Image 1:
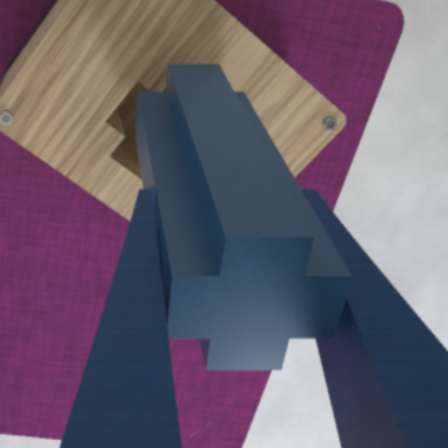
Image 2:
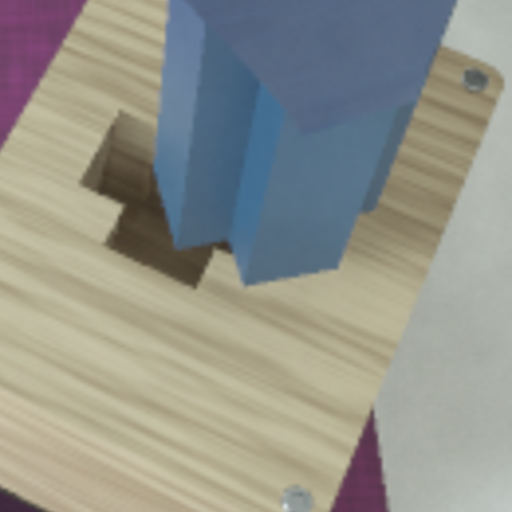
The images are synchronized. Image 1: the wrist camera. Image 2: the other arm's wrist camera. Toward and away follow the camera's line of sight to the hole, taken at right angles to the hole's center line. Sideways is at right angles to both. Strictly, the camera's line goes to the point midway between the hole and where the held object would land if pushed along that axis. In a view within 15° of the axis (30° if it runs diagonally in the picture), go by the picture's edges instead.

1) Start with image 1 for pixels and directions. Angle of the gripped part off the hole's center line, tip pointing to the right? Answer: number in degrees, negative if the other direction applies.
4.2

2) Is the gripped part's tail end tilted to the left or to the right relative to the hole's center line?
left

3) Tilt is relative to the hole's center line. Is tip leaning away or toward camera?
toward

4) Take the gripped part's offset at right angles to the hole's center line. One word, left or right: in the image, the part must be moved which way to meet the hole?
left

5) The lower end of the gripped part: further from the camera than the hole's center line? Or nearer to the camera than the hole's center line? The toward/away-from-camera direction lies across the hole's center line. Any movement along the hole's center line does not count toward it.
nearer

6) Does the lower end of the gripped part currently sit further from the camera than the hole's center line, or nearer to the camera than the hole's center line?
nearer
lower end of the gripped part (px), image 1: (188, 114)
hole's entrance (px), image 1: (160, 132)
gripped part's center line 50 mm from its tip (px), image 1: (213, 187)
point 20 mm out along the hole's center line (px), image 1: (168, 151)
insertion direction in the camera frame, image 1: [-0.02, -0.46, 0.89]
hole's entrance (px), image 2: (189, 187)
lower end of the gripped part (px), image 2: (262, 189)
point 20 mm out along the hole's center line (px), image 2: (209, 136)
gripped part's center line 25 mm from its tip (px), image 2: (278, 120)
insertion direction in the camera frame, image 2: [-0.01, 0.46, 0.89]
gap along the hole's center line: 11 mm
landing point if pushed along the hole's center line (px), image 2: (249, 215)
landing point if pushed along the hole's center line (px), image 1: (183, 106)

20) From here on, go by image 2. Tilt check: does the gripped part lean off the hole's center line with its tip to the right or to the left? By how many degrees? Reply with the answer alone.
right, 5.9 deg

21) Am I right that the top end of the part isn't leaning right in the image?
Yes
